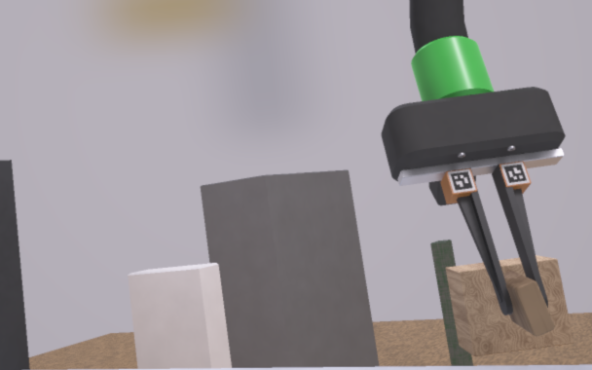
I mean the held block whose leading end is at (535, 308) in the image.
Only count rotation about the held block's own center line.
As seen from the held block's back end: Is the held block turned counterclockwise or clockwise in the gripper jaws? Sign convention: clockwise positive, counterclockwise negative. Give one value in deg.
15
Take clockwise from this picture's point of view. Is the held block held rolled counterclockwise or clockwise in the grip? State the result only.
counterclockwise
